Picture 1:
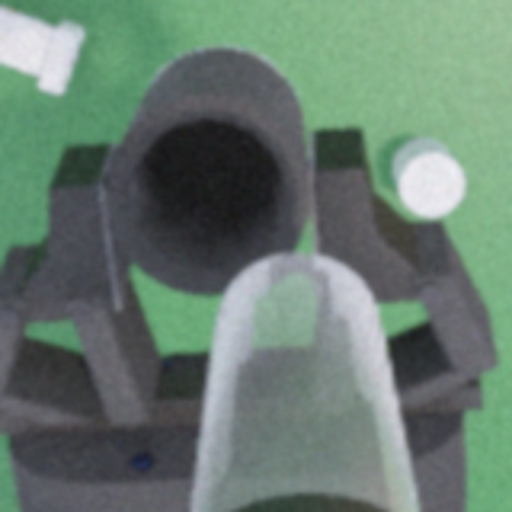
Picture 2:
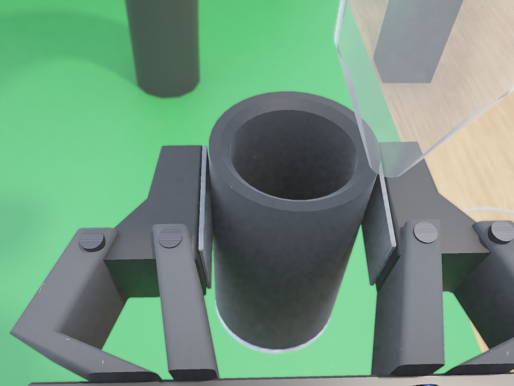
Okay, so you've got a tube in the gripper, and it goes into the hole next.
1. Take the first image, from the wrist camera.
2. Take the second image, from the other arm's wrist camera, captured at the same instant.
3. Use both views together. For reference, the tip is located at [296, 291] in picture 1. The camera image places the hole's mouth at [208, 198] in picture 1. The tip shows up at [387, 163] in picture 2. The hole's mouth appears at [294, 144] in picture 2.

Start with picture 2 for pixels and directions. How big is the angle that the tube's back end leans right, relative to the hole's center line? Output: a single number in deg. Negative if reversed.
0
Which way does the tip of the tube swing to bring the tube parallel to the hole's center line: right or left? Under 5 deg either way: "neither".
neither
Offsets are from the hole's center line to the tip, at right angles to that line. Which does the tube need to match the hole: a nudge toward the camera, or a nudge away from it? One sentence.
It needs a nudge away from the camera.
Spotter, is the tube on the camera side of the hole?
Yes
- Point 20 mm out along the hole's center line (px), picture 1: [203, 224]
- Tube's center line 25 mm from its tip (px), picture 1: [297, 335]
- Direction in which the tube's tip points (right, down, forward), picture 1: [0.01, -0.33, 0.94]
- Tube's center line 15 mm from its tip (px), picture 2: [410, 97]
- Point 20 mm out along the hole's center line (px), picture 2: [305, 65]
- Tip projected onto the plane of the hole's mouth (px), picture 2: [374, 200]
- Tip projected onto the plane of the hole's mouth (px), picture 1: [295, 275]
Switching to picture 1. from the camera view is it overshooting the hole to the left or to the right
to the right
